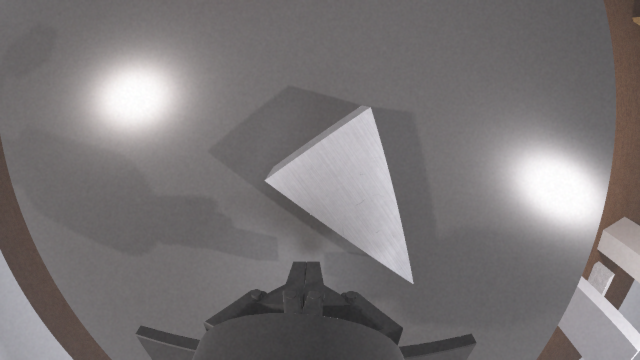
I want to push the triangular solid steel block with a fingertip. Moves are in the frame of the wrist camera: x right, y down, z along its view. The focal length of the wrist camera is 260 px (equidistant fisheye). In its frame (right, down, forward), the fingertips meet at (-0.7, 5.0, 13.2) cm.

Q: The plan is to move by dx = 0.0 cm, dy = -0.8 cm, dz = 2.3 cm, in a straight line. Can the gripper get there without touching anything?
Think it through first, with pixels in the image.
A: Path of the gripper's tip: (306, 273) to (308, 249)
Height above the table: 1.5 cm to -0.9 cm
After 1.6 cm, a finger hits the table at (307, 246).
Answer: No.
